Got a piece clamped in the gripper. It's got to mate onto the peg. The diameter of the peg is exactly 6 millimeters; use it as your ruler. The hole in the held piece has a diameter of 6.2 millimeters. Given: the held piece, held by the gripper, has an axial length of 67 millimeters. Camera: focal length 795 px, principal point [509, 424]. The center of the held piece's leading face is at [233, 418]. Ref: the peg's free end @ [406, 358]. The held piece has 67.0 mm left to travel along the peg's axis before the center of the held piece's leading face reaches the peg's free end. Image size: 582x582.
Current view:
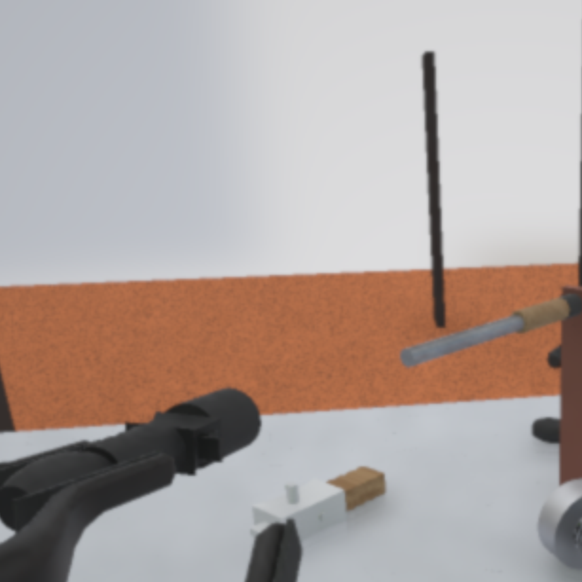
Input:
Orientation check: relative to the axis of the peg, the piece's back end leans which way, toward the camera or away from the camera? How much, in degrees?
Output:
toward, 27°
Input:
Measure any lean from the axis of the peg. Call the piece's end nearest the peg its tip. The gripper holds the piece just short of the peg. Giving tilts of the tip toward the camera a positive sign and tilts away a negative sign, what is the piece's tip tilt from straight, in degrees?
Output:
-27°
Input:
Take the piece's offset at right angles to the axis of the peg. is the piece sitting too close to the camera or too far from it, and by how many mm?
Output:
too close to the camera, 6.6 mm
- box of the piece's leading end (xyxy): [205, 387, 261, 448]
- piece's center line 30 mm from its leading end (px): [156, 450]
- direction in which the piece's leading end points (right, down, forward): [0.21, -0.23, 0.95]
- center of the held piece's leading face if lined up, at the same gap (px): [218, 418]
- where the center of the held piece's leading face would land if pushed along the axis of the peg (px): [421, 357]
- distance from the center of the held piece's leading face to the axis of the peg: 6.7 mm
